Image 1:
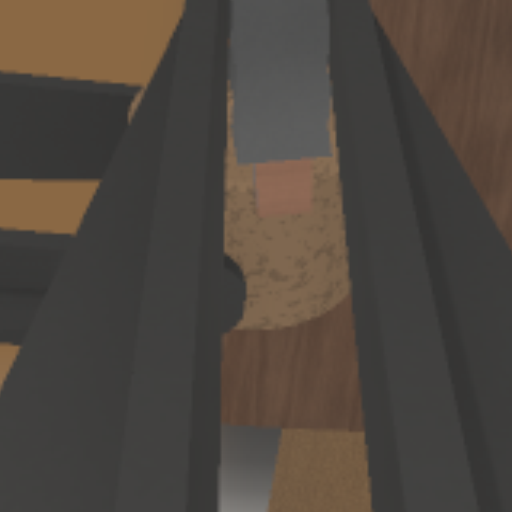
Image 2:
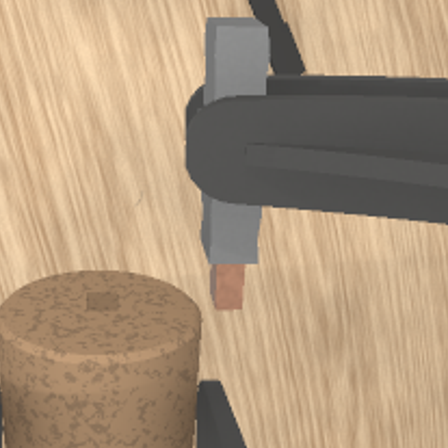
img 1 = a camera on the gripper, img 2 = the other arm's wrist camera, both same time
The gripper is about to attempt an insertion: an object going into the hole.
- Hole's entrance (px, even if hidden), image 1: (270, 111)
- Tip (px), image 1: (282, 204)
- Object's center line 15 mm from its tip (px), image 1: (279, 93)
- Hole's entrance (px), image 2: (102, 301)
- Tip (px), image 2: (225, 301)
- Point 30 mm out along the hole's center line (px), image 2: (102, 109)
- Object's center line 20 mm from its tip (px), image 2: (231, 179)
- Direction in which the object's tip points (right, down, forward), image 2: [0.02, 0.85, 0.53]
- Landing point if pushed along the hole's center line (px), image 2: (225, 303)
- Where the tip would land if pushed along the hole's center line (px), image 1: (282, 206)

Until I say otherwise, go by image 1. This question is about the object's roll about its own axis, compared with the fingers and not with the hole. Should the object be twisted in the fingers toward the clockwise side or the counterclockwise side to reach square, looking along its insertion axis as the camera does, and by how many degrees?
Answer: the clockwise side, 6 degrees

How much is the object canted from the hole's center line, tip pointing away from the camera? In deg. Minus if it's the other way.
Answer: -1

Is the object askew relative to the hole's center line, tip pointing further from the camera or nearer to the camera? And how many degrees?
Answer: 1° nearer

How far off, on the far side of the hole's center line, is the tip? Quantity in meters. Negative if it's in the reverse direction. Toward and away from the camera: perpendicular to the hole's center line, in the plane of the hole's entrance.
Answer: -0.019

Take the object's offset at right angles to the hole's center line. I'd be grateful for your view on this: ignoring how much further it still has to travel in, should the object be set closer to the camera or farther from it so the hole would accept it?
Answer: farther

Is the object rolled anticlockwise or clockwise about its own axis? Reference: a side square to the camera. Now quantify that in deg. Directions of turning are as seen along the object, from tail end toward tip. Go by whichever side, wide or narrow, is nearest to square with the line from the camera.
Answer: Can't tell exactly from this view: somewhere between 8° clockwise and 20° anticlockwise. A closer look or another angle would help.
